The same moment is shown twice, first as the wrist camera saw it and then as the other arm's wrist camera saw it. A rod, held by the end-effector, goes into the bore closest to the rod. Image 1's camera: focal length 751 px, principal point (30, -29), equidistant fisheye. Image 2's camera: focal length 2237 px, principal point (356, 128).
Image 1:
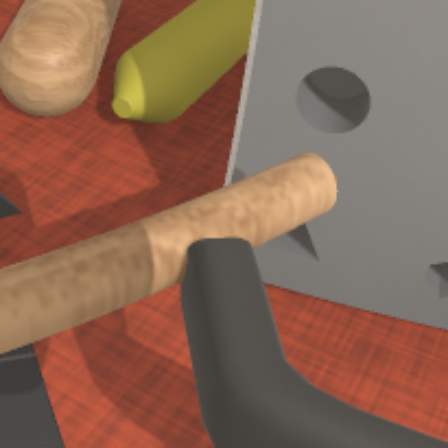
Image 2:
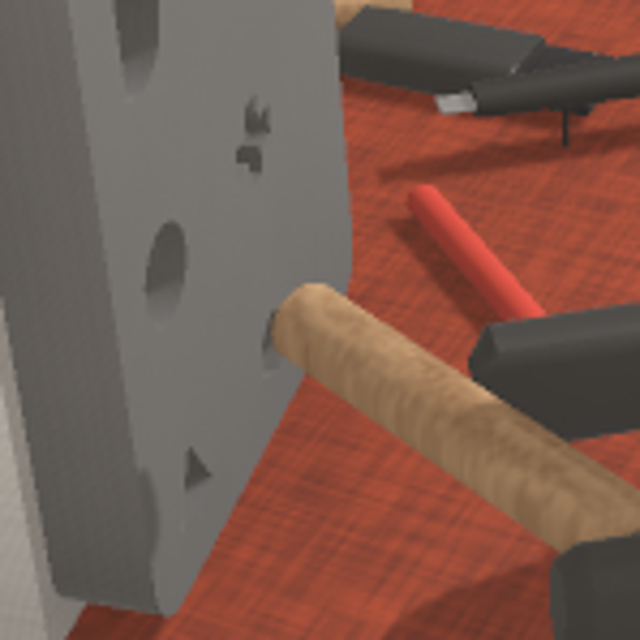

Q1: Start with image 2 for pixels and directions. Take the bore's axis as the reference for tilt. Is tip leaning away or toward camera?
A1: away
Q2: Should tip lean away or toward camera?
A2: toward
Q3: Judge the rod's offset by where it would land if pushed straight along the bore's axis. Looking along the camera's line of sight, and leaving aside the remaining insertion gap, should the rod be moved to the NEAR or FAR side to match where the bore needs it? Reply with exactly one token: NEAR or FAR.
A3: NEAR
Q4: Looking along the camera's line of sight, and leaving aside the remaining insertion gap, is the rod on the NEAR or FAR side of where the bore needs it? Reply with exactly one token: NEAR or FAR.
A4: FAR
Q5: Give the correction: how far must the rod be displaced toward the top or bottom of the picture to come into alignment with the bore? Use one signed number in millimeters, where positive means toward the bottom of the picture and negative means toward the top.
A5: -3 mm
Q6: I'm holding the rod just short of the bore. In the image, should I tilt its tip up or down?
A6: Down
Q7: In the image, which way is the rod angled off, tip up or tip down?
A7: Tip up
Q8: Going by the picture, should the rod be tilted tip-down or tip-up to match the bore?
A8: tip-down
